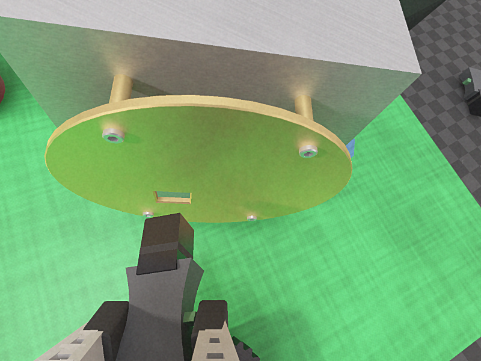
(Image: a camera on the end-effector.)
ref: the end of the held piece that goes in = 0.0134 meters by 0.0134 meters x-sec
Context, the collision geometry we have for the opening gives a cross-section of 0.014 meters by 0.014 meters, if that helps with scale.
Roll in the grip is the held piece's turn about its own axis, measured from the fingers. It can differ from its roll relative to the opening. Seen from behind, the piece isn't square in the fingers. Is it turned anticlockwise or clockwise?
anticlockwise
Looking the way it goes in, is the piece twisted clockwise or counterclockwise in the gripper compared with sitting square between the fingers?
It's twisted counterclockwise in the gripper.
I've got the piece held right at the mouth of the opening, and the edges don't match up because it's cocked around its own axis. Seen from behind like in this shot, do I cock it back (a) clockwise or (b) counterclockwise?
a
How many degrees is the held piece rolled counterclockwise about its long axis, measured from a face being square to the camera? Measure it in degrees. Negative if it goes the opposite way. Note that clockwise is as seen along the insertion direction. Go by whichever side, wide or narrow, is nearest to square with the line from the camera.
27
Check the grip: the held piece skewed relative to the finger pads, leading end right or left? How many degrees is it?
3 degrees left
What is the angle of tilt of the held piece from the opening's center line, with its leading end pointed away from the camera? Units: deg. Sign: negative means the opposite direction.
15
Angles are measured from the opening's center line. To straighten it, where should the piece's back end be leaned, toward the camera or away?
It should be leaned away from the camera.
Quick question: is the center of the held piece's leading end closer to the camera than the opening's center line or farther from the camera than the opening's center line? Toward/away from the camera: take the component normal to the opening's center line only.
Closer
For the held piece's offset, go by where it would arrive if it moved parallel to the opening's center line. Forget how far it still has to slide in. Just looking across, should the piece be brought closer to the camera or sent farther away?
farther away
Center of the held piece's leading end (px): x=170, y=223
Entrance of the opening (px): x=173, y=198
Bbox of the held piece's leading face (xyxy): [146, 212, 193, 234]
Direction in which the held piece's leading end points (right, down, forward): [-0.05, -0.80, 0.60]
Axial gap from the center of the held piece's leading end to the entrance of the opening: 13.7 mm
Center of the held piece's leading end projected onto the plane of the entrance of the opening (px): x=173, y=189
